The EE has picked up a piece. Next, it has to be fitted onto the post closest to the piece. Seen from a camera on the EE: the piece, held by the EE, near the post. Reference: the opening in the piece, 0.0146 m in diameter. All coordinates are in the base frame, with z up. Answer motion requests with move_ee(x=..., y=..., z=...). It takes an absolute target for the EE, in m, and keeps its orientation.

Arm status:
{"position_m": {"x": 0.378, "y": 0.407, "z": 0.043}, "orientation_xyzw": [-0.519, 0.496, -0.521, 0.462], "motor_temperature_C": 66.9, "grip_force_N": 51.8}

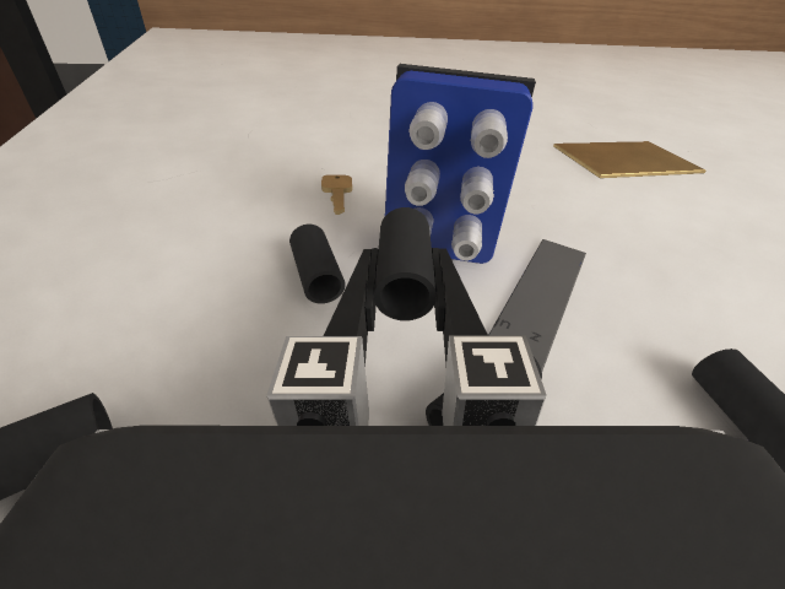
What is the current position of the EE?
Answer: {"x": 0.378, "y": 0.407, "z": 0.043}
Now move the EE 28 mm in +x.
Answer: move_ee(x=0.406, y=0.407, z=0.043)
